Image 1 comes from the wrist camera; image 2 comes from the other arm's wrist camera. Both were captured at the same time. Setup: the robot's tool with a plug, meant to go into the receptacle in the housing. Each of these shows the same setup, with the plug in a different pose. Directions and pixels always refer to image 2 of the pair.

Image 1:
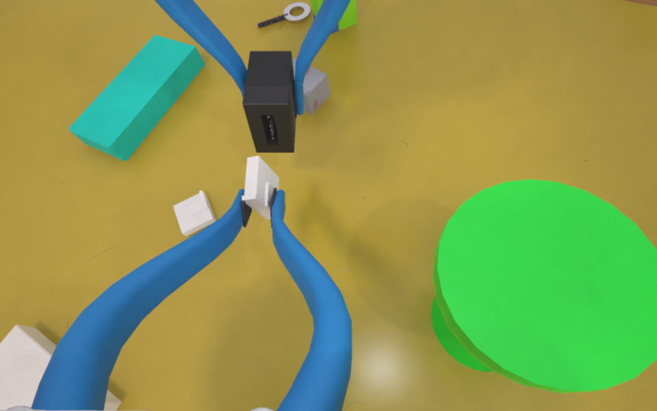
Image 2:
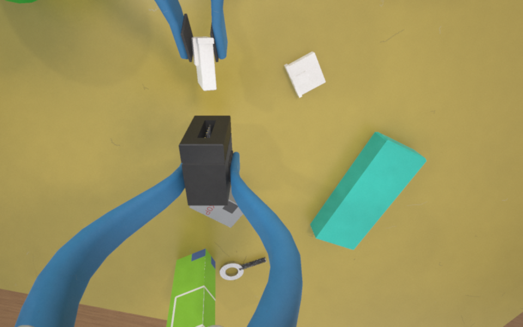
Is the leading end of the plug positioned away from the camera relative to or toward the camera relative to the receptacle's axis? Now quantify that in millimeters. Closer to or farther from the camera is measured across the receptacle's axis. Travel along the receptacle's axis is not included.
Away, 0.7 mm

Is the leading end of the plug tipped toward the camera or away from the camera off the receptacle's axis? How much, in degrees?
Toward, 5.3 deg
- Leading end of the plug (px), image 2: (206, 86)

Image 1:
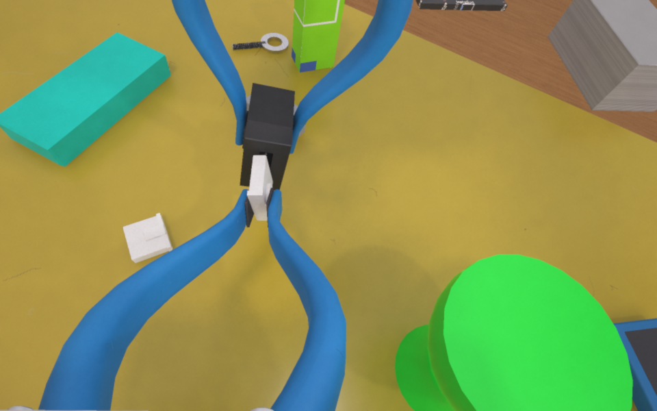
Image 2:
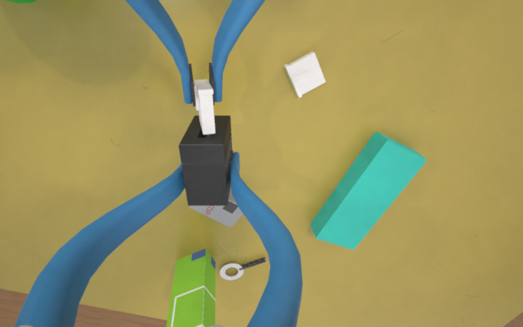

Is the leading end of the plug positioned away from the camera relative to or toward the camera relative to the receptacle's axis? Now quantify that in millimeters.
0.0 mm

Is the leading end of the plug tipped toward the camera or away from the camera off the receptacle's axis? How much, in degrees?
Toward, 3.5 deg
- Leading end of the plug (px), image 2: (207, 126)

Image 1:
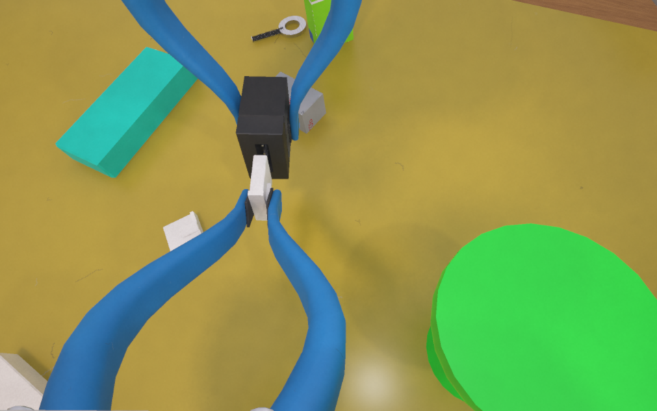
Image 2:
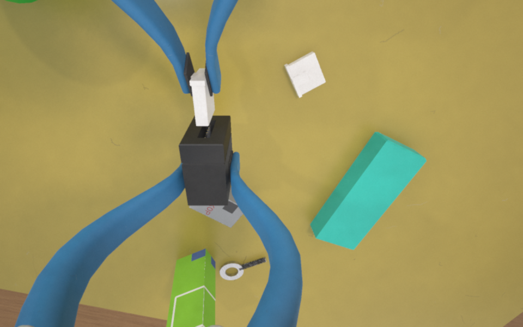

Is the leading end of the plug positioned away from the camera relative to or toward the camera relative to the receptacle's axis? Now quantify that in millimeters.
0.0 mm

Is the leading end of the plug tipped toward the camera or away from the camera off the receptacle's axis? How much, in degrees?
0.0 deg
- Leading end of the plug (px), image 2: (206, 117)
